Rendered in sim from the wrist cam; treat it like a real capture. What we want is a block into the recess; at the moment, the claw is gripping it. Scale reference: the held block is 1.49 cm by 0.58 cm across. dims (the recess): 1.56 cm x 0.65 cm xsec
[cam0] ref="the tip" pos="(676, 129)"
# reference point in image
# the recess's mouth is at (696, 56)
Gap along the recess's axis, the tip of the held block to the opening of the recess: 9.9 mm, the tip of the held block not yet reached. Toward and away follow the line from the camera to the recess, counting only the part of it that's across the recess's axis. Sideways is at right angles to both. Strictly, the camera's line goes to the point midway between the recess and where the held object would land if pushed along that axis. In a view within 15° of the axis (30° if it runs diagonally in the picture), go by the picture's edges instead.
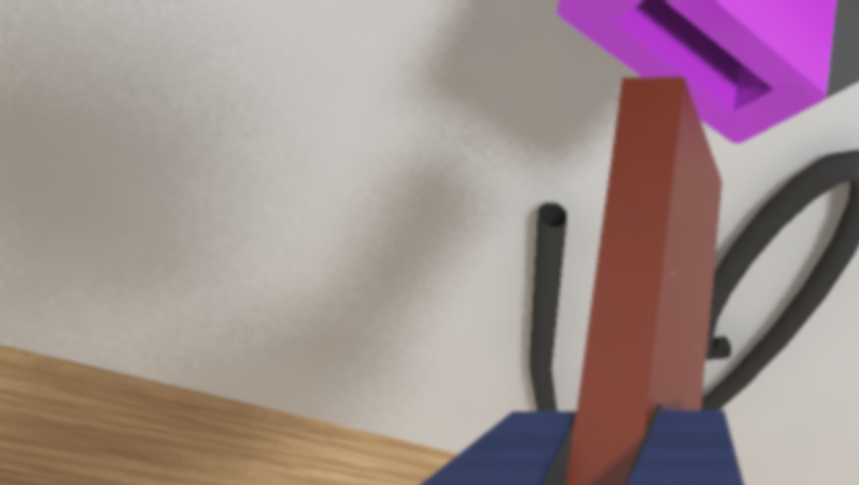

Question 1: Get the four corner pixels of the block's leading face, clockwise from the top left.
(628, 76), (681, 76), (717, 175), (670, 175)
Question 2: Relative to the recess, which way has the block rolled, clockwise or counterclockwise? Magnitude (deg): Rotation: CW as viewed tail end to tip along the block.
Clockwise, 35°
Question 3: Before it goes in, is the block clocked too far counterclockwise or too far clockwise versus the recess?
clockwise
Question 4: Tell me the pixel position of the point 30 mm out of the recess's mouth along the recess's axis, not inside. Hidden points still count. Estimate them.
(656, 315)
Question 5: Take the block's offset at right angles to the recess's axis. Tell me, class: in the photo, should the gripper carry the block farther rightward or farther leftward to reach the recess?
It should carry it farther rightward.
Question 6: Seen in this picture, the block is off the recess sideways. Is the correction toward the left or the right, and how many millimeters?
Toward the right, 0.9 mm
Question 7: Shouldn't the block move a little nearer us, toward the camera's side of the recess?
No
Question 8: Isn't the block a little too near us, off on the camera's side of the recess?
Yes
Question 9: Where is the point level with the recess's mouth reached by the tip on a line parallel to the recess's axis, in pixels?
(688, 48)
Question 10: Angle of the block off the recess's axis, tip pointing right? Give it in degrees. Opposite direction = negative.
-2
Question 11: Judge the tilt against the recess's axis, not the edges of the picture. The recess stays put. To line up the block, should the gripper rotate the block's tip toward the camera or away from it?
Rotate the tip 3° toward the camera.
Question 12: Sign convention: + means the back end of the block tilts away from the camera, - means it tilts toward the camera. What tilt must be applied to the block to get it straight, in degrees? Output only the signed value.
+3
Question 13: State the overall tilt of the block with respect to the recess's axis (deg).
3°
